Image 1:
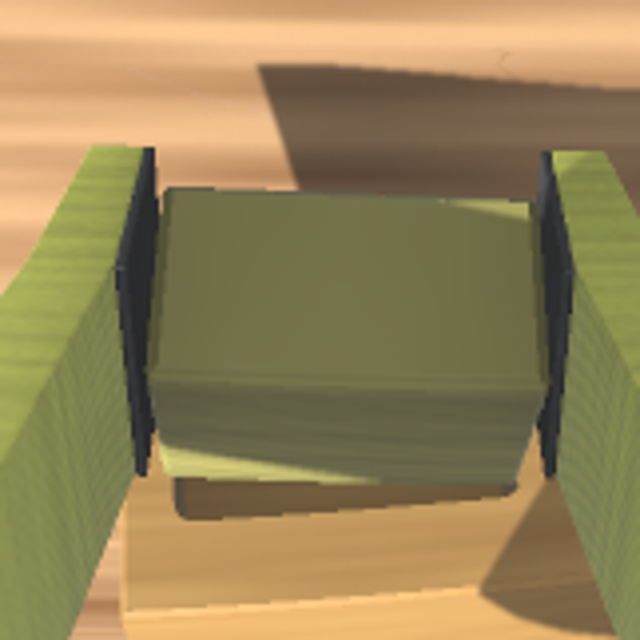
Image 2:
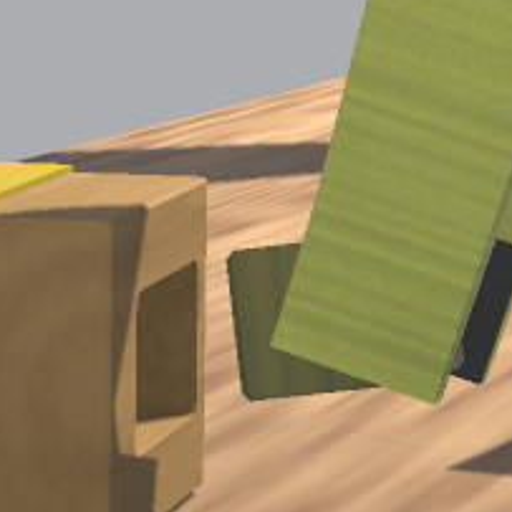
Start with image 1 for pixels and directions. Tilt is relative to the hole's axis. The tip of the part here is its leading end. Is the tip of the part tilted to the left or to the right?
The tip is tilted to the left.
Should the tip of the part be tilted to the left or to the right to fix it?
The tip should be tilted to the right.
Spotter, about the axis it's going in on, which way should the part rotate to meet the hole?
Counterclockwise
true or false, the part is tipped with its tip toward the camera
false
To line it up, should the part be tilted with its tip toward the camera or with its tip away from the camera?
Tilt it 9° with its tip toward the camera.
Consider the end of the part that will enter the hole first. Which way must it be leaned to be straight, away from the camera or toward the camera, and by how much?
Toward the camera, 9°
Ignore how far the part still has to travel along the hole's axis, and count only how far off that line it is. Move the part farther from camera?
Yes
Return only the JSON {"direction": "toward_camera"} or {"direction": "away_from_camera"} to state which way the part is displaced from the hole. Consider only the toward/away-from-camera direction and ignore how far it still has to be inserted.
{"direction": "toward_camera"}
